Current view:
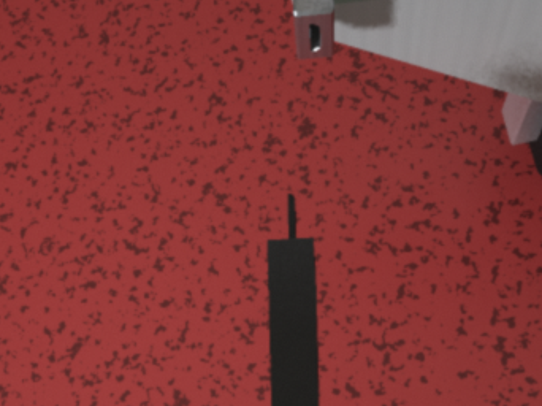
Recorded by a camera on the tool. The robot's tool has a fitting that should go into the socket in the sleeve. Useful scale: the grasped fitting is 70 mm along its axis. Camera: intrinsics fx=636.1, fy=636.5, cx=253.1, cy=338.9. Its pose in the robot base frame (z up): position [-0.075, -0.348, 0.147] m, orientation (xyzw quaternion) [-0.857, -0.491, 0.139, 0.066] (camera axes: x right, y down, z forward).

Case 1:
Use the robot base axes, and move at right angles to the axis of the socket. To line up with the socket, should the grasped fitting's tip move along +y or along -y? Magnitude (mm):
+y, 3.3 mm
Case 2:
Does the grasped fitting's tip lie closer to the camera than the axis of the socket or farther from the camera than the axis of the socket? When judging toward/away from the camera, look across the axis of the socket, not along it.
Farther
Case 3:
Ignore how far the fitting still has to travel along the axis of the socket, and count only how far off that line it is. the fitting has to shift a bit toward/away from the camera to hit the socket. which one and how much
toward, 2.5 mm
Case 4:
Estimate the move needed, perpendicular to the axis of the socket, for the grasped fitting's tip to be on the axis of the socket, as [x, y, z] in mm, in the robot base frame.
[1.8, 3.3, 2.2]
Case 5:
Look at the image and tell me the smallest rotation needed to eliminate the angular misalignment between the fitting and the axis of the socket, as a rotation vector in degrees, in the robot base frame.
[0, 0, 0]
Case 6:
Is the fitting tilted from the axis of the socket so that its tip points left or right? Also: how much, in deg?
0 degrees
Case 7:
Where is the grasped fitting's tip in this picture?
[291, 200]
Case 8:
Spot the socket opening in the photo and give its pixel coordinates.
[315, 37]
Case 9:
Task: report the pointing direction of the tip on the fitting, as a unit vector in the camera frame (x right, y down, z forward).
[-0.01, -0.97, 0.25]
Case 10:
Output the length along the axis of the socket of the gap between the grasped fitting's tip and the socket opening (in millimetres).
21.6 mm
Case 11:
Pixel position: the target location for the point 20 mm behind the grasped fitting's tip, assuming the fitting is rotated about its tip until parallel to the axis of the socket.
[295, 356]
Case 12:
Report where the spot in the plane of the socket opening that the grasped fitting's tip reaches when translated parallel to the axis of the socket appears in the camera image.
[288, 52]
